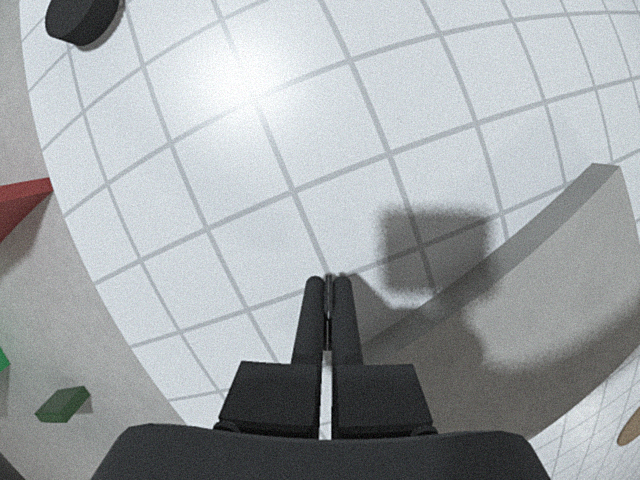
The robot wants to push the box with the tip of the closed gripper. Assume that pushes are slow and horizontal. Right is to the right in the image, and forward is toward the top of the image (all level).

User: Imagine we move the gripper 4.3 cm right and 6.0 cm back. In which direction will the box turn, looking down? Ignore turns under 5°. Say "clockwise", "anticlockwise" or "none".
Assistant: anticlockwise
